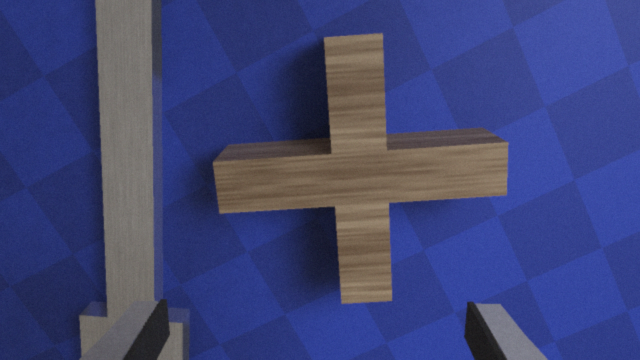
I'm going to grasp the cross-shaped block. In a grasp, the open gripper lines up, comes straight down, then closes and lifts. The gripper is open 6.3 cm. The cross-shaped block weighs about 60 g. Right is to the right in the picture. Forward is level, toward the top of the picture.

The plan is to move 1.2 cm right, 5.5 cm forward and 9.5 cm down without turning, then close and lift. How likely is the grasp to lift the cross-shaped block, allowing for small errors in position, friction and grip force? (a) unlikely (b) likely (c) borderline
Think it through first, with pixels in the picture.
Open fingertips: (267, 44) and (440, 45)
Their height above the table: 0.9 cm
Way in: clear.
The fingers overlap it by 2.1 cm from their tips.
Width at the pads: 1.8 cm
Once gripped, the pads press on it head-on.
Weight: about 60 g
Center of mass: (358, 168), 4.6 cm horizontally from the middle of where it's gripped
The pads can hold that.
Answer: b
